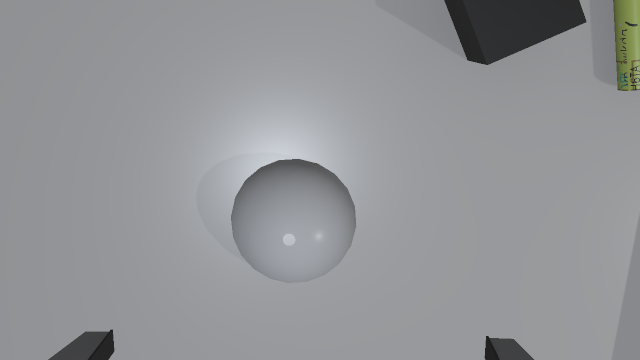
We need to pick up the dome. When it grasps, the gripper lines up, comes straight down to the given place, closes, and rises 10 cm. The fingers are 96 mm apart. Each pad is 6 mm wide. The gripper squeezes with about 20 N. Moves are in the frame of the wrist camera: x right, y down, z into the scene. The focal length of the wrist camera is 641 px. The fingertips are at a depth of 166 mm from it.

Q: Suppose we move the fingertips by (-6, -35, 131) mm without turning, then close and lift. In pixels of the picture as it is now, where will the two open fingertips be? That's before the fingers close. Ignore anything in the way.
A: (192, 194) and (399, 196)

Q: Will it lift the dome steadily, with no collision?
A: No
